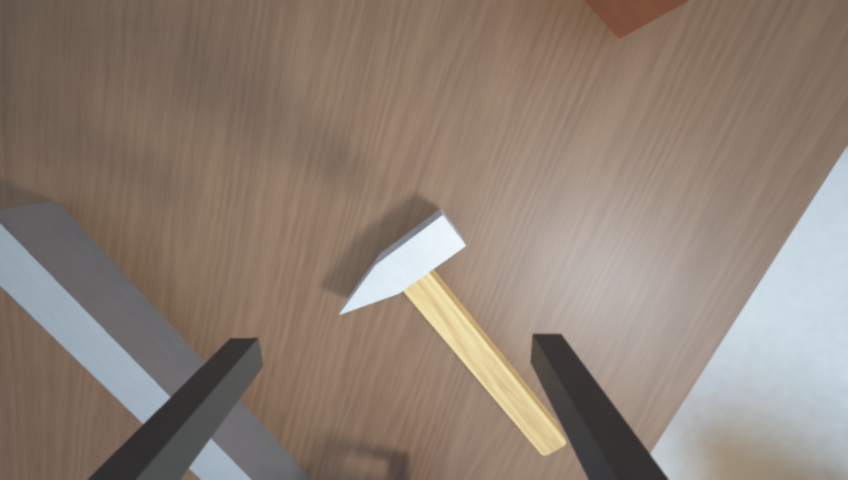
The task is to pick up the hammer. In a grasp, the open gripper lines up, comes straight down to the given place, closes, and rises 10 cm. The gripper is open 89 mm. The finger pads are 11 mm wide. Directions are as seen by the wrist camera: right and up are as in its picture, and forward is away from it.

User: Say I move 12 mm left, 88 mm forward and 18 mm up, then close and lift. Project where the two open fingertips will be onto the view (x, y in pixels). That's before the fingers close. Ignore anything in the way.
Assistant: (313, 271) and (462, 268)

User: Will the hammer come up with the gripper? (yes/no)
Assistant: yes
